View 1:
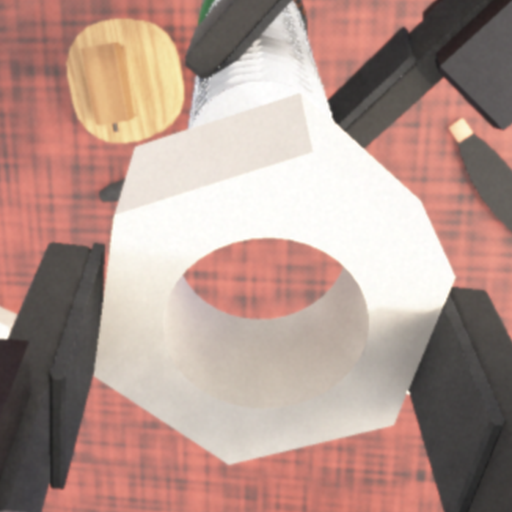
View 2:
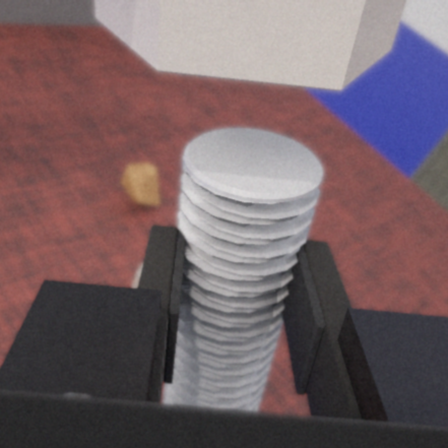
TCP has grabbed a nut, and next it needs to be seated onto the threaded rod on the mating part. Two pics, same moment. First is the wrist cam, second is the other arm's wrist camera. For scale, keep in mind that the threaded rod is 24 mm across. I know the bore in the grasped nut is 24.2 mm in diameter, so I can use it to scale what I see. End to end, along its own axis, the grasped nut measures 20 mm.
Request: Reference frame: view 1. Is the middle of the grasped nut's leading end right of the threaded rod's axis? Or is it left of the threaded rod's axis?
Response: Left
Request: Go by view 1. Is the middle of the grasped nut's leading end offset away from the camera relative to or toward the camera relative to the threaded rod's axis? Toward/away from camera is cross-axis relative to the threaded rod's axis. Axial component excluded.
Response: Away
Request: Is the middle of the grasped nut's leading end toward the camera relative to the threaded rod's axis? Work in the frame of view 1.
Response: No
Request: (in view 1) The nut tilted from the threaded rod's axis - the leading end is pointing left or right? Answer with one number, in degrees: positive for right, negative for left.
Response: 0
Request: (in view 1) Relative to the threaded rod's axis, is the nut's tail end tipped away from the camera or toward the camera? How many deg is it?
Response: 0 degrees
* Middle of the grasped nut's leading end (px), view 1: (261, 246)
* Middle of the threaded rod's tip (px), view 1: (261, 158)
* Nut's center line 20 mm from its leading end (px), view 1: (265, 327)
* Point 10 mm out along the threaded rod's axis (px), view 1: (262, 184)
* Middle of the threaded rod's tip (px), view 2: (254, 157)
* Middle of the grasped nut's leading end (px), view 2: (244, 36)
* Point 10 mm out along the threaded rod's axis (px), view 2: (264, 97)
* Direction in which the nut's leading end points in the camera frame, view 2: [-0.09, 0.77, 0.64]
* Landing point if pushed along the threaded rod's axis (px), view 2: (229, 141)
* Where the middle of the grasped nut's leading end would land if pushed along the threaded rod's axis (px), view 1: (258, 196)
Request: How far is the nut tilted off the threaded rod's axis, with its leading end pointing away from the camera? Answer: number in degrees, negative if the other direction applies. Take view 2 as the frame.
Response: 0
